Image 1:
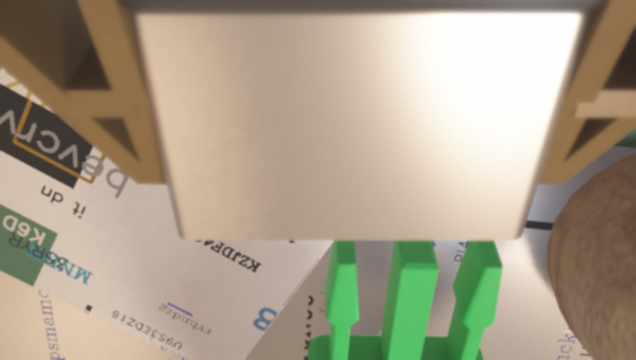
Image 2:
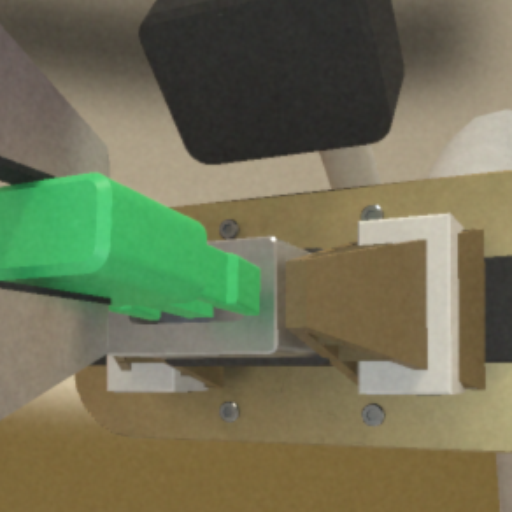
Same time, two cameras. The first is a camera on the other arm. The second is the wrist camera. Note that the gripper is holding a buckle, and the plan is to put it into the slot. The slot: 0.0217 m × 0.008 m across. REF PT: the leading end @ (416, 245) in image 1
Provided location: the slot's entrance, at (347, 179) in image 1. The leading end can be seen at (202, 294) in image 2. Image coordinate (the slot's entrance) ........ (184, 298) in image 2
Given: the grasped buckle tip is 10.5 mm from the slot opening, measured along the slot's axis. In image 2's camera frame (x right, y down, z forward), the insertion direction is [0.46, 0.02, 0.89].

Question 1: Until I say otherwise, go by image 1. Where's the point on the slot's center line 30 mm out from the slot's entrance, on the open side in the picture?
(340, 347)
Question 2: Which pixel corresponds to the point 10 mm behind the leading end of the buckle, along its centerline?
(406, 303)
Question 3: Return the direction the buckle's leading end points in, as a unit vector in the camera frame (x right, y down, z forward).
[0.03, -0.81, -0.59]
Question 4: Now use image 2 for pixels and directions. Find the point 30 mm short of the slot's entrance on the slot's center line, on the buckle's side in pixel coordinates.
(79, 279)
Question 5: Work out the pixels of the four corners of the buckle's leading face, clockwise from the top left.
(150, 275), (260, 267), (259, 315), (148, 320)
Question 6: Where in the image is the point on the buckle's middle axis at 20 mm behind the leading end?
(128, 270)
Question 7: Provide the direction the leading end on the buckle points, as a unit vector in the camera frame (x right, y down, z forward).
[0.48, 0.09, 0.87]
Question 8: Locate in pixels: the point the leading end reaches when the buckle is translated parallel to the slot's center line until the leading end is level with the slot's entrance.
(231, 300)
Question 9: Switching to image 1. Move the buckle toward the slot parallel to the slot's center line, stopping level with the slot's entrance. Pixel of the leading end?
(427, 175)
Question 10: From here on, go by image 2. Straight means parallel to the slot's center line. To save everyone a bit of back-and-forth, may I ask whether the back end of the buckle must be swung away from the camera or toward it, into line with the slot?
Toward
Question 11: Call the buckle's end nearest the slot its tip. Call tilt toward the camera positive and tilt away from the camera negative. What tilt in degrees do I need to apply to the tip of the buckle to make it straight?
-2°
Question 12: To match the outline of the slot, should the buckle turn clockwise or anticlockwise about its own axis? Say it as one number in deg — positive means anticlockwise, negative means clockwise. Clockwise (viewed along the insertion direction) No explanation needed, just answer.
0
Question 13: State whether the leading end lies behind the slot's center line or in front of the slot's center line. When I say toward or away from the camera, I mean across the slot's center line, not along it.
In front
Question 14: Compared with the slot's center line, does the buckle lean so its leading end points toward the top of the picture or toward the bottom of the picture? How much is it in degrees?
3 degrees down
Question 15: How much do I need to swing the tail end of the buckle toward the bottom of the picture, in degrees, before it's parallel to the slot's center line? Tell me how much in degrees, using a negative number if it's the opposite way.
3
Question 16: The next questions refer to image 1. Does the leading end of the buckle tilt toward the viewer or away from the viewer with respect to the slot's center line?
Away
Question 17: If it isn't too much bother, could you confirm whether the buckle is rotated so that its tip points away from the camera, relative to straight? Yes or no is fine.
Yes
